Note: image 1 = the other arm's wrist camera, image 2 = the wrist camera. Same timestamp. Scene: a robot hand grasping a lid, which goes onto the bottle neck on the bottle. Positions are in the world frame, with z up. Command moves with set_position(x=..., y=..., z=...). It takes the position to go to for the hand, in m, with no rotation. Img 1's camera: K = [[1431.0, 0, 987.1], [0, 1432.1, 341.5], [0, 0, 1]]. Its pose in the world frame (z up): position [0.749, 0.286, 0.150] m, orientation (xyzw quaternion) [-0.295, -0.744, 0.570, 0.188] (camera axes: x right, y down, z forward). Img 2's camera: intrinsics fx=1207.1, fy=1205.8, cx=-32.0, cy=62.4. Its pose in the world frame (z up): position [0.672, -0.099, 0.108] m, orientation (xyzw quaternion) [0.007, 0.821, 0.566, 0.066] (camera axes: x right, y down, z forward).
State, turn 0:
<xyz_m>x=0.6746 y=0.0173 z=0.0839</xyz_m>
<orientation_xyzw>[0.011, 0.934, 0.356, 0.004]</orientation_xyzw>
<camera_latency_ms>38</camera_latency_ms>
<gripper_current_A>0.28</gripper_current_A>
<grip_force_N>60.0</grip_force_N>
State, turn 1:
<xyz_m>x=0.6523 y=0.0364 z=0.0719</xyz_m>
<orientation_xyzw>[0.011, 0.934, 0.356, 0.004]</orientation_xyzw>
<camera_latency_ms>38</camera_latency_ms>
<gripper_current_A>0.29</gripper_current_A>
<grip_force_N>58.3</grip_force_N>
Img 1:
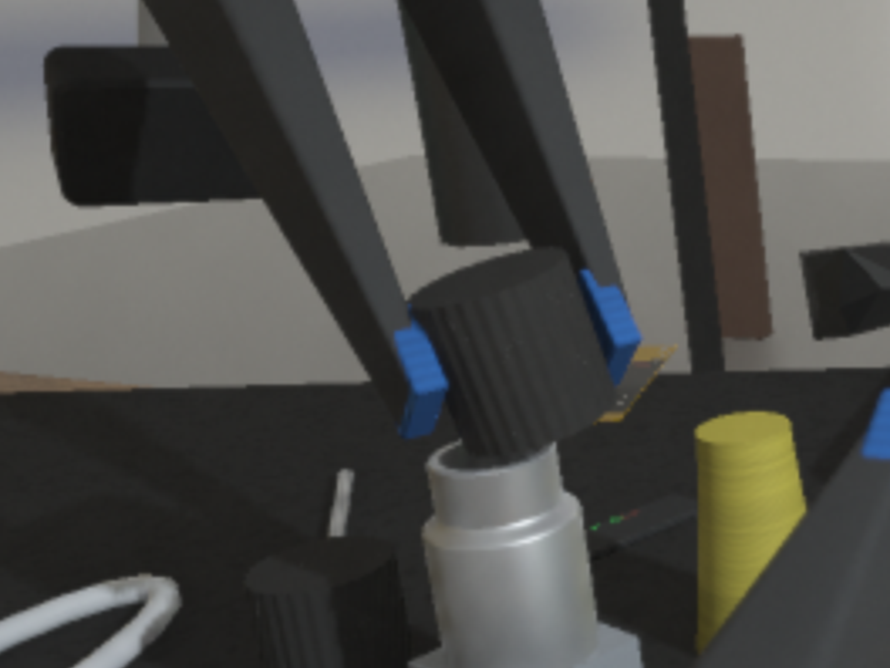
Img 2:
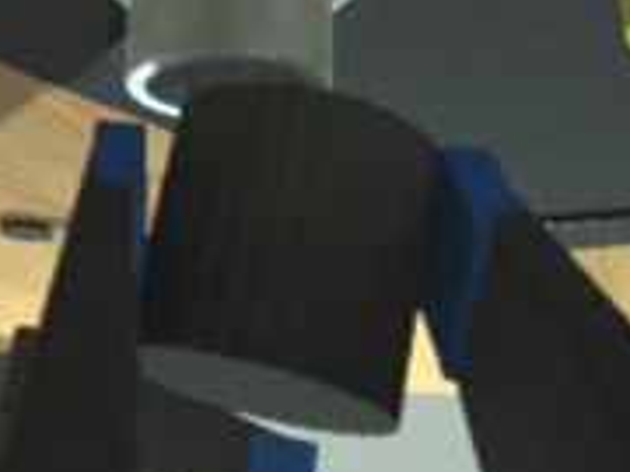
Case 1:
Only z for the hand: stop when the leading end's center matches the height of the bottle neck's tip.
set_position(x=0.6523, y=0.0364, z=0.0676)
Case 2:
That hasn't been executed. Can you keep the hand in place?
set_position(x=0.6523, y=0.0364, z=0.0719)
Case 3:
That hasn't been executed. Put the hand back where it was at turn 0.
set_position(x=0.6746, y=0.0173, z=0.0839)
